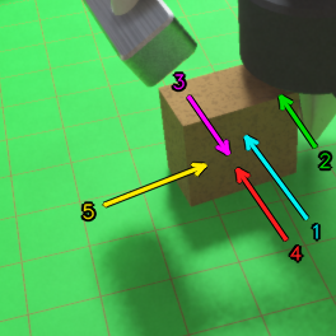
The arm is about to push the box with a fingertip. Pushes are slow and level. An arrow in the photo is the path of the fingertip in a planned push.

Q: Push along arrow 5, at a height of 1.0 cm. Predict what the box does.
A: It slides along with almost no turn.
